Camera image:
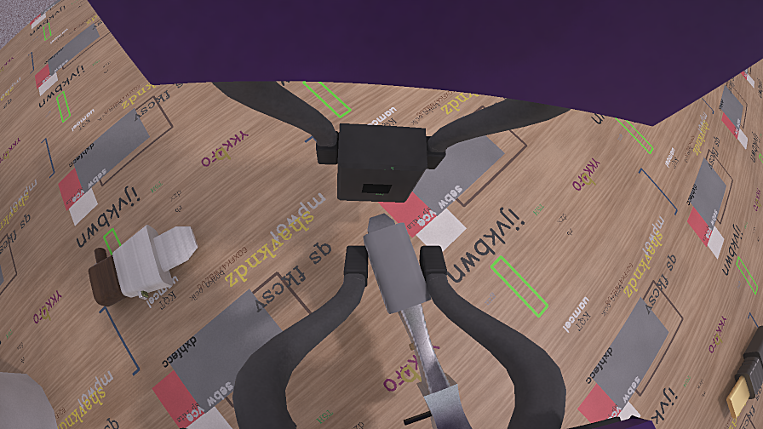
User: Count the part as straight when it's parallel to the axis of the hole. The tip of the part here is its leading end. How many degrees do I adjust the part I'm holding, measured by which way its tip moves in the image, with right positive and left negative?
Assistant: 19°
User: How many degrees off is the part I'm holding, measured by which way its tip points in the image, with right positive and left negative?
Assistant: -19°
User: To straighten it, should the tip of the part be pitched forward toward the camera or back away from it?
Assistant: The tip should be pitched back away from the camera.
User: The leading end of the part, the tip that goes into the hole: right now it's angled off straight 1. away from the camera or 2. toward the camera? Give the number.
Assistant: 2
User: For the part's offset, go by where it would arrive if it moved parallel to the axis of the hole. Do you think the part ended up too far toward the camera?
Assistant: Yes
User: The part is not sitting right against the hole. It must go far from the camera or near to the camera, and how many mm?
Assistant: Far from the camera, by 3.9 mm.
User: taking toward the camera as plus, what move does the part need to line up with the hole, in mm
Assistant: -3.9 mm
